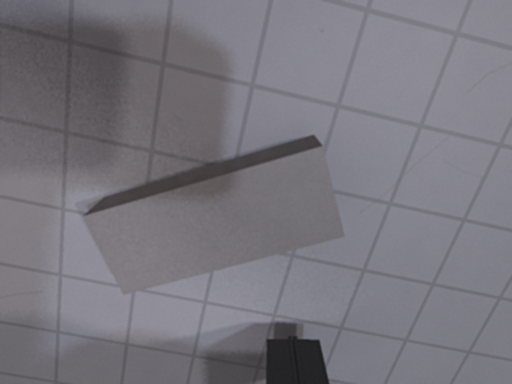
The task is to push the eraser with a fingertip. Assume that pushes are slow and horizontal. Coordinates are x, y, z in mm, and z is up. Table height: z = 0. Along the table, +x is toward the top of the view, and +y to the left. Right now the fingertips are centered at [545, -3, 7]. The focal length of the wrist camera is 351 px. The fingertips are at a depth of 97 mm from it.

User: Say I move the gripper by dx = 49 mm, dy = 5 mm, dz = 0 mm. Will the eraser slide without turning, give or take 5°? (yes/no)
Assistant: no
